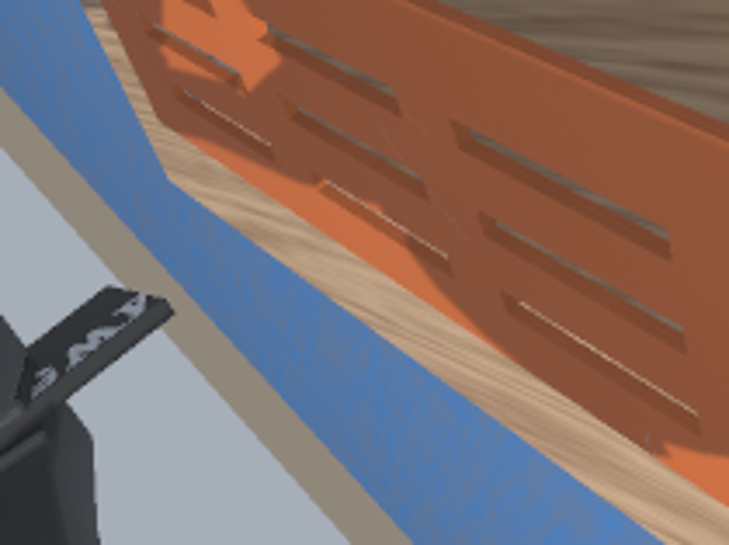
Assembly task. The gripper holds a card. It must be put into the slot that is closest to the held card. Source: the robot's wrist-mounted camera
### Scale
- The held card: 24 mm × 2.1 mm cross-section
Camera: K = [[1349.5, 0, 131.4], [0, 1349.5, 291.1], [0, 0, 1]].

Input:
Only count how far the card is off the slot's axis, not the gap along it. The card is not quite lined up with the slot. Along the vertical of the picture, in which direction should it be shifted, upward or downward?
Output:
Downward
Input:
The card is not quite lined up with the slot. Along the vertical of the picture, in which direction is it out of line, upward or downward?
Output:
Upward
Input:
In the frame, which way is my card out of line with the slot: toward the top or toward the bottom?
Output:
top
